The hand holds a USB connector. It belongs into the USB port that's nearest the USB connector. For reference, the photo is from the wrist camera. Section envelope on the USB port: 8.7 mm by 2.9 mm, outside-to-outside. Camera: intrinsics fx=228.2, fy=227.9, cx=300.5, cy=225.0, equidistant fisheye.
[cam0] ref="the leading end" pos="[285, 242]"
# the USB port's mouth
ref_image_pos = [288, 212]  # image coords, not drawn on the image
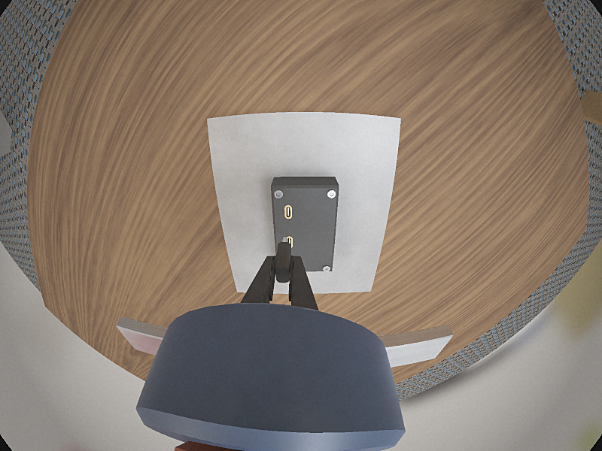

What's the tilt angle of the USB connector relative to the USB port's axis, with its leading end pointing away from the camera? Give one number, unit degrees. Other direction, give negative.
-4

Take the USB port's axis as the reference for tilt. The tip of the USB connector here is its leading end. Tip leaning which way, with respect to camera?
Toward the camera.

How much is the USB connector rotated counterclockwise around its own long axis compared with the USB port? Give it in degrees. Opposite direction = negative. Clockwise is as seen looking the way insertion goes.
0

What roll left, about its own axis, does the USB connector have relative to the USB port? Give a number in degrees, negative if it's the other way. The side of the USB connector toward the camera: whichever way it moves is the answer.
0

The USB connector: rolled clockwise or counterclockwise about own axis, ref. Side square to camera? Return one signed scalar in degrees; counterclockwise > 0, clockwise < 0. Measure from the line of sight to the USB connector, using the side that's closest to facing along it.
6
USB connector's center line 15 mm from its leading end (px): [283, 259]
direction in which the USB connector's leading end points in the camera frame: [0.00, -0.55, 0.84]
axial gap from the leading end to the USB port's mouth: 40 mm
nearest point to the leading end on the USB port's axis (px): [285, 242]
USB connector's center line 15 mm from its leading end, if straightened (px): [283, 258]
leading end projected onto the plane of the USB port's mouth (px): [288, 212]
